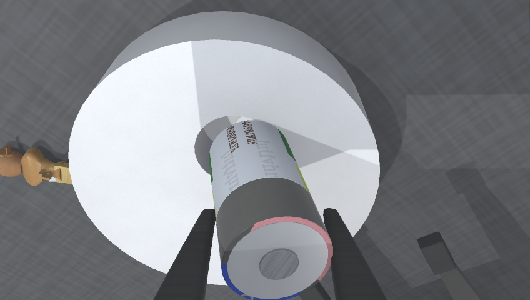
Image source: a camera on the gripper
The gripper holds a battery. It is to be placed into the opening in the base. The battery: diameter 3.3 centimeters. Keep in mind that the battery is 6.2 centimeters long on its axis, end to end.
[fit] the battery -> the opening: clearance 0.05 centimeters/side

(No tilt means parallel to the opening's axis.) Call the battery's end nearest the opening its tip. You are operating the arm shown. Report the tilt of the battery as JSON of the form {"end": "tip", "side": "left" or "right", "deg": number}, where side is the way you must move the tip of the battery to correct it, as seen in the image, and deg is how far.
{"end": "tip", "side": "right", "deg": 9.5}
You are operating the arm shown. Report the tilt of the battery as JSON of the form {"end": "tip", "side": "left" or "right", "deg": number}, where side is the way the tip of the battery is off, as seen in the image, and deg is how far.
{"end": "tip", "side": "left", "deg": 9.5}
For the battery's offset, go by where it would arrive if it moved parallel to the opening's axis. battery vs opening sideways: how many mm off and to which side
5.8 mm, right
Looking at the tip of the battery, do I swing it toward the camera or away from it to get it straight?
Toward
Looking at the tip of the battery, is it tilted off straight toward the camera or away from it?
Away
